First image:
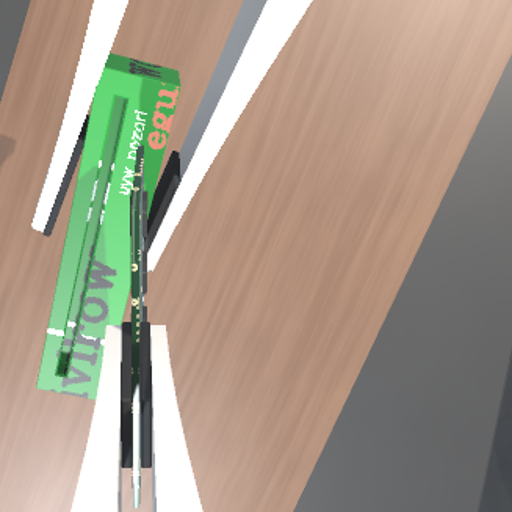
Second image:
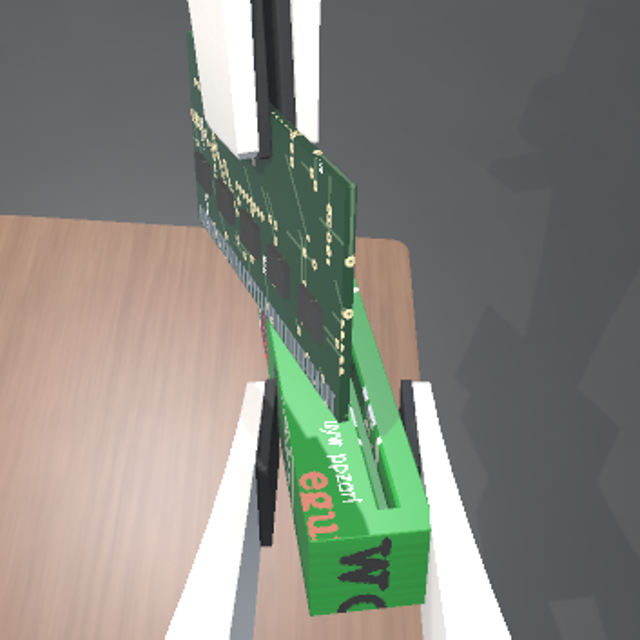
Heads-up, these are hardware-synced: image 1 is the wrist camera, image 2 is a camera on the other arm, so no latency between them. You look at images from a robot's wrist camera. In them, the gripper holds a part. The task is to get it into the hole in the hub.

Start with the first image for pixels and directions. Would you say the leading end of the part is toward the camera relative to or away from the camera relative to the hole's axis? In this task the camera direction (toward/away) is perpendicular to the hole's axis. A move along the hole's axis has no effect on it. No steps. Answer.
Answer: Away
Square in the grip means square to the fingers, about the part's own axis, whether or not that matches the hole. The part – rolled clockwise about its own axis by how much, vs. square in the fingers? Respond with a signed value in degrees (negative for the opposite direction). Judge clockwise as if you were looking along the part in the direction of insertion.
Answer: 0.0
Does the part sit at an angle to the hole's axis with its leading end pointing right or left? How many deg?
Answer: 1.4° right
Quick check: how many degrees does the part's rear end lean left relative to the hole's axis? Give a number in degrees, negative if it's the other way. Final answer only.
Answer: 1.4
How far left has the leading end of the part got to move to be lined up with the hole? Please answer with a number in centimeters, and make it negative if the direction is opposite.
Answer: 1.4
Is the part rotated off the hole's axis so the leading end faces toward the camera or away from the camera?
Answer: Toward
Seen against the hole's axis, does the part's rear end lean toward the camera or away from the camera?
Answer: Away
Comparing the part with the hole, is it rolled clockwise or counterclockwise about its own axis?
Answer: Counterclockwise
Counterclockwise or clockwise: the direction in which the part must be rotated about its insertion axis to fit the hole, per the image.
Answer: clockwise
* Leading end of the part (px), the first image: [140, 296]
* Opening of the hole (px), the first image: [88, 250]
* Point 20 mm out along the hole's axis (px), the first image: [83, 284]
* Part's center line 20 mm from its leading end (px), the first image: [138, 338]
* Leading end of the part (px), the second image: [261, 304]
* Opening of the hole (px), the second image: [348, 362]
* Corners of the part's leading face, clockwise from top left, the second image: [200, 222], [208, 221], [344, 416], [334, 418]
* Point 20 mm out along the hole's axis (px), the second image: [350, 262]
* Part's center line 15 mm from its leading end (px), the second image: [259, 223]
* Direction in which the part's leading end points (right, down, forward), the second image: [-0.03, 0.80, 0.60]
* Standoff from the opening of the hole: 1.1 cm
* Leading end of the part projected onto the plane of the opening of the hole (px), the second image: [263, 355]
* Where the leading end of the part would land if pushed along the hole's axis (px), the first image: [140, 277]
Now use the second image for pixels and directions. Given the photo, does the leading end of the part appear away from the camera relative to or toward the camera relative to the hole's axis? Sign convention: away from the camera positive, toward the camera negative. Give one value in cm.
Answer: 0.2
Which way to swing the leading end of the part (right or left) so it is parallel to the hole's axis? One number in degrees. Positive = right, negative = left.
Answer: 0.8
